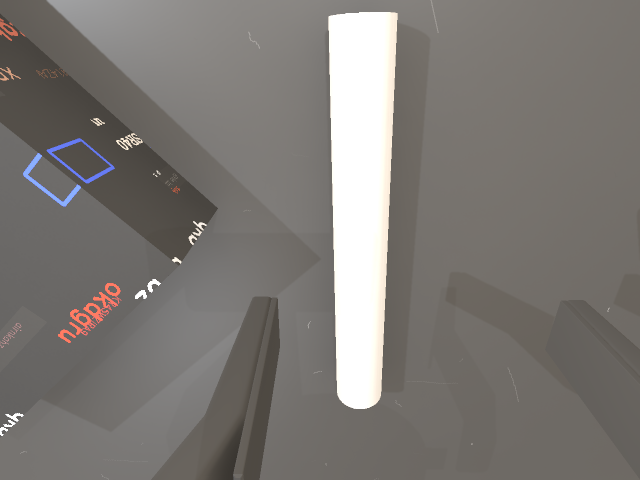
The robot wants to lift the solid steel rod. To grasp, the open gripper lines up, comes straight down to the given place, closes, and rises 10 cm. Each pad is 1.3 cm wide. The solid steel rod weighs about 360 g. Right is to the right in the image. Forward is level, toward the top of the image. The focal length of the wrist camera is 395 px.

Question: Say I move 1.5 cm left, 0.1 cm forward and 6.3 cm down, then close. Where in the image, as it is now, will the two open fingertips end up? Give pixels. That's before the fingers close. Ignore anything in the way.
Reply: (257, 212) and (421, 213)

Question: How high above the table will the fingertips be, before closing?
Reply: 0.8 cm

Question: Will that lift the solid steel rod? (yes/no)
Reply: yes
